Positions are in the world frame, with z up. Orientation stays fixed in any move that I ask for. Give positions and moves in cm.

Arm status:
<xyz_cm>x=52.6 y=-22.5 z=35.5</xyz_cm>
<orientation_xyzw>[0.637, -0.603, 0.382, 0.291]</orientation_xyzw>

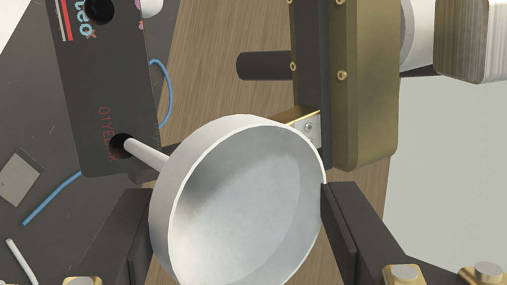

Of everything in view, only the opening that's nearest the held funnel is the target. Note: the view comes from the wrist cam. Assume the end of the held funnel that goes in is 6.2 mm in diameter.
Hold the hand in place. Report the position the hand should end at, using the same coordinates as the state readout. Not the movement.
x=52.6 y=-22.5 z=35.5
